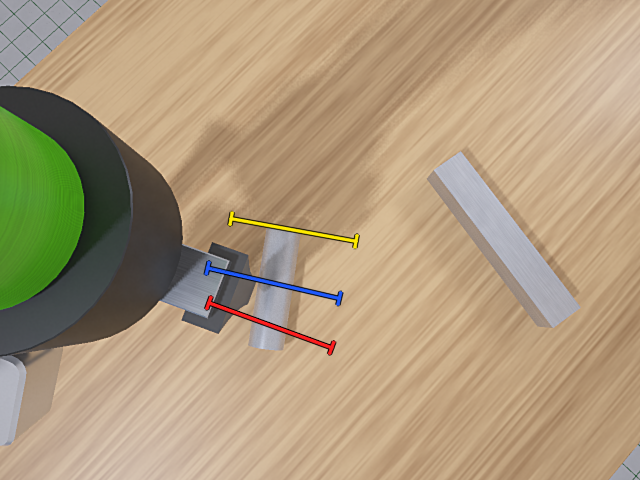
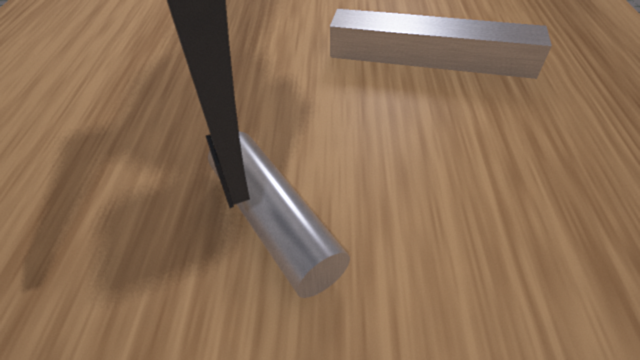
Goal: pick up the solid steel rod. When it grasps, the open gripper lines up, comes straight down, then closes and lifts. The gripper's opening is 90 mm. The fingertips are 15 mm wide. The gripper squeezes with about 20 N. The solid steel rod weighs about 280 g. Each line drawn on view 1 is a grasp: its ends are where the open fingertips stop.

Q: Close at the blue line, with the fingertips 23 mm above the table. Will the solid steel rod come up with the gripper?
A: No.
